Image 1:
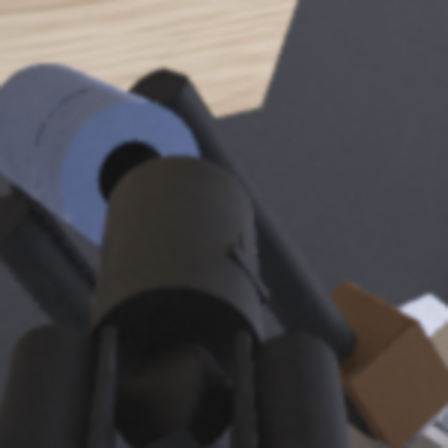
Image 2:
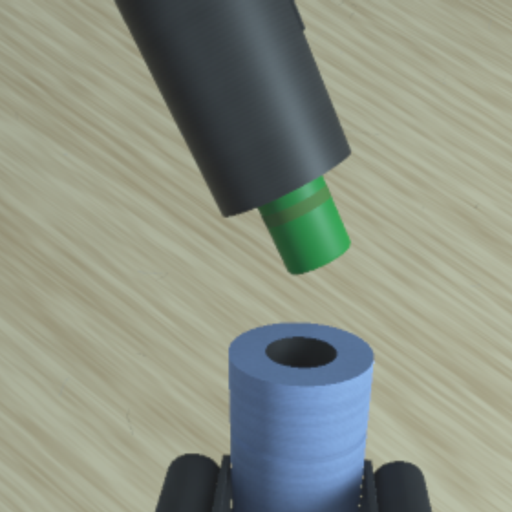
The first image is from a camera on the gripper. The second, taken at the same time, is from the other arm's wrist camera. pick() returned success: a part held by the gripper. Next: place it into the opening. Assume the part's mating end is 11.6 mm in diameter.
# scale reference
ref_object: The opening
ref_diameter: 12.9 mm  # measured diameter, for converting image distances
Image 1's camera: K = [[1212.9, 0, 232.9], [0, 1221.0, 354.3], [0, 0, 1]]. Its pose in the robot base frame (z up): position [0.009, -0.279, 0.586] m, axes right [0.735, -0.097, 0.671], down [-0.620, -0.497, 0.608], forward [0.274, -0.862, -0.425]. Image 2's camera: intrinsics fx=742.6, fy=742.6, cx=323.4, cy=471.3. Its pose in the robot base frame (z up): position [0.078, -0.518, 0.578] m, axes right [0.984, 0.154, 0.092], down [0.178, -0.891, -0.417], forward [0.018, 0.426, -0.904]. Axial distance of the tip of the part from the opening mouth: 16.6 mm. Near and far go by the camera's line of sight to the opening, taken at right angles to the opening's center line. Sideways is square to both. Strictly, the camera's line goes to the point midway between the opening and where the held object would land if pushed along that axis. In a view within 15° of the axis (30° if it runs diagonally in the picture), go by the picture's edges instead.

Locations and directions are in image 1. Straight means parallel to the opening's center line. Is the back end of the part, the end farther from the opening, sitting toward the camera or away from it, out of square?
Toward the camera

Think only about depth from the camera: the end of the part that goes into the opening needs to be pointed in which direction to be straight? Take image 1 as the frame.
Toward the camera

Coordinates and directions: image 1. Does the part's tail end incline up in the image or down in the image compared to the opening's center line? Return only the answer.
Down
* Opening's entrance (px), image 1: (132, 177)
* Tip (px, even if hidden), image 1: (180, 186)
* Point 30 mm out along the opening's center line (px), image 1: (207, 221)
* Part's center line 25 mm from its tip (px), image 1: (178, 262)
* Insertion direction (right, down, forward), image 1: [-0.45, -0.34, 0.83]
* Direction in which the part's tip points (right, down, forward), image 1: [-0.02, -0.55, 0.83]
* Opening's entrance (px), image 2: (301, 351)
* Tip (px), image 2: (320, 258)
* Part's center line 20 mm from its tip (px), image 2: (266, 139)
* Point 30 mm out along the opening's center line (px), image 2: (307, 175)
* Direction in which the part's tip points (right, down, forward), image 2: [0.41, 0.79, 0.46]
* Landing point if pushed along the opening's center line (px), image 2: (315, 350)
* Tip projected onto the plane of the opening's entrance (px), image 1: (141, 164)
